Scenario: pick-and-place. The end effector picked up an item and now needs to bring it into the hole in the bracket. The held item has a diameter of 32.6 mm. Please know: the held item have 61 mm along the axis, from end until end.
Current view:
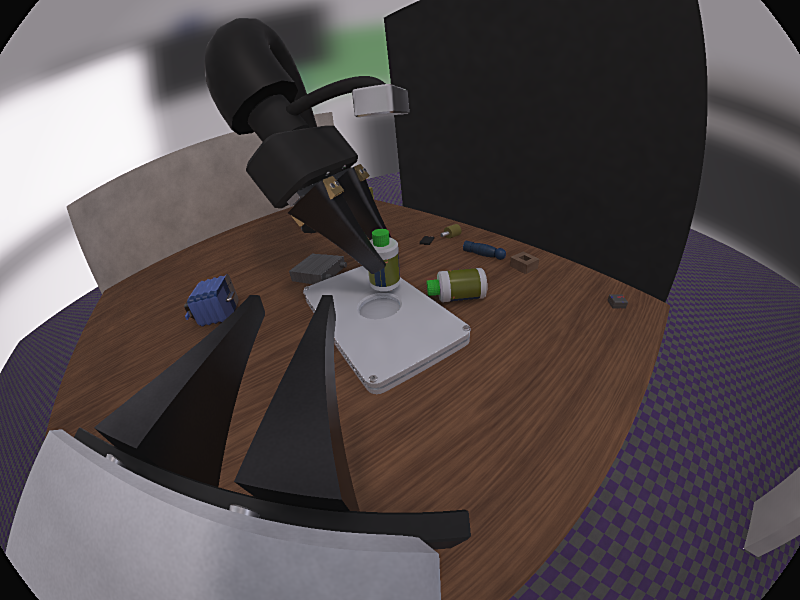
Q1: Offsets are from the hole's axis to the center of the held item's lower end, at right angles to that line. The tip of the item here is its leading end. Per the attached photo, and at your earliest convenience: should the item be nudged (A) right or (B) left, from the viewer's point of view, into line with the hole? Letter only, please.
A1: B

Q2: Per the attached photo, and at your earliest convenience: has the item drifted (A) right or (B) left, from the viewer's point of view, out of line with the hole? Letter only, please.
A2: A

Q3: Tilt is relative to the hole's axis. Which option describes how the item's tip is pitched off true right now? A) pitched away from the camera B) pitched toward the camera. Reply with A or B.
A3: A

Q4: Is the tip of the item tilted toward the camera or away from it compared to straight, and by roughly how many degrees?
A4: Away from the camera, 5°

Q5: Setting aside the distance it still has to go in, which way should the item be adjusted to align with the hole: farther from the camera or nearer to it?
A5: Nearer

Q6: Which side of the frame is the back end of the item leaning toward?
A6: Right

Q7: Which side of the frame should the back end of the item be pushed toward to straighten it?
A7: Left
